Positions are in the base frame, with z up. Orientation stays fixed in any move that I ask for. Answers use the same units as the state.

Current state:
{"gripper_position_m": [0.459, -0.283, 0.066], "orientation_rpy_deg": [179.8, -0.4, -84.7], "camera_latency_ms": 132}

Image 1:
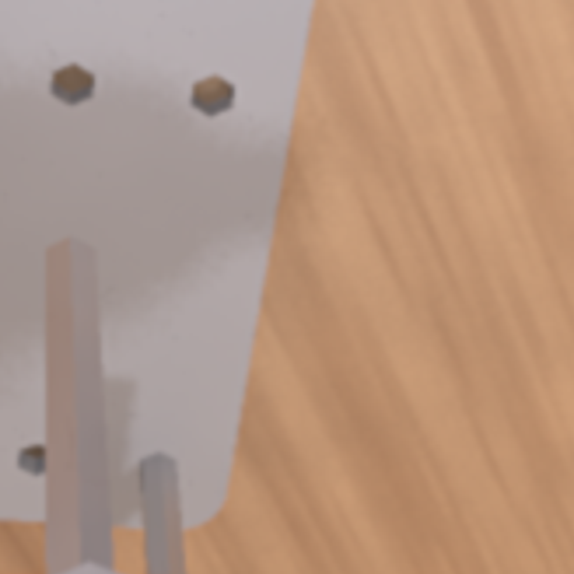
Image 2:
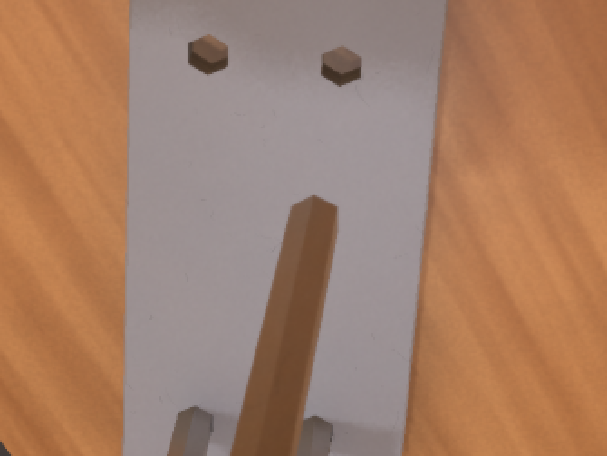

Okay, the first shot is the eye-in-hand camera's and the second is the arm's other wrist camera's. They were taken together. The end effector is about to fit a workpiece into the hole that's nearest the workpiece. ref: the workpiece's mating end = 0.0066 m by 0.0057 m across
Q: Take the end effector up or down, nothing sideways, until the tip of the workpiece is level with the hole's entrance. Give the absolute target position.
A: [0.459, -0.283, 0.022]
